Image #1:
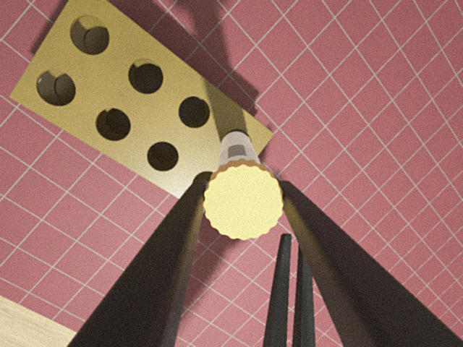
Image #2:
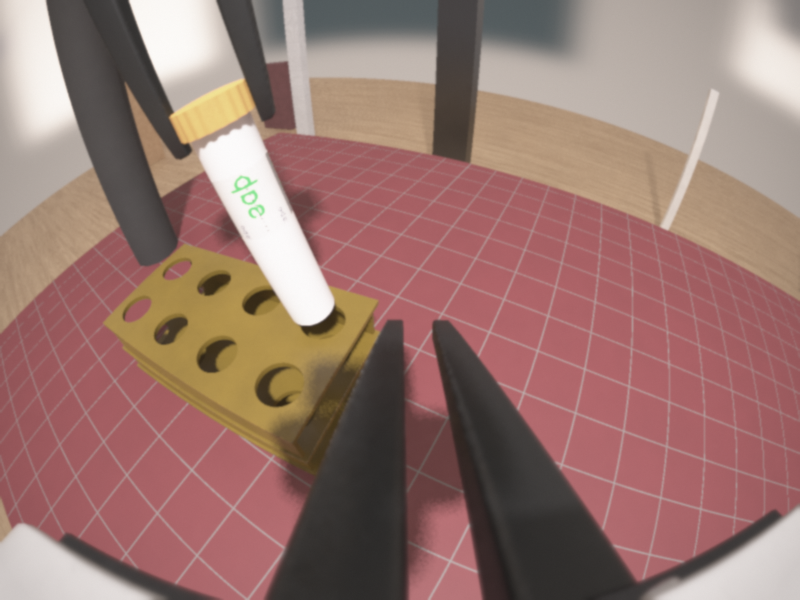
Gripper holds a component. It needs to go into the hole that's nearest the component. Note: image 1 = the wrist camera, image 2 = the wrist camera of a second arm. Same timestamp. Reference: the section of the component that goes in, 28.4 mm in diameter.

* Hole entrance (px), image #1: [237, 143]
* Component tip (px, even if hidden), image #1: [236, 146]
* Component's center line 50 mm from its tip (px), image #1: [237, 159]
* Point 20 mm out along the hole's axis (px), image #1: [241, 147]
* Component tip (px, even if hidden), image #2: [312, 307]
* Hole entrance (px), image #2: [322, 320]
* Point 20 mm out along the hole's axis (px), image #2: [317, 298]
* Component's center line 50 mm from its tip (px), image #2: [278, 245]
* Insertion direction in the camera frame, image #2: [0.00, 0.70, 0.71]
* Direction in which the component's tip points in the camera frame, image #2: [0.19, 0.65, 0.73]
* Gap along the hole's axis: 13 mm
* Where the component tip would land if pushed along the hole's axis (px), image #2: [316, 322]
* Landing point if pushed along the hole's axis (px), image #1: [233, 144]
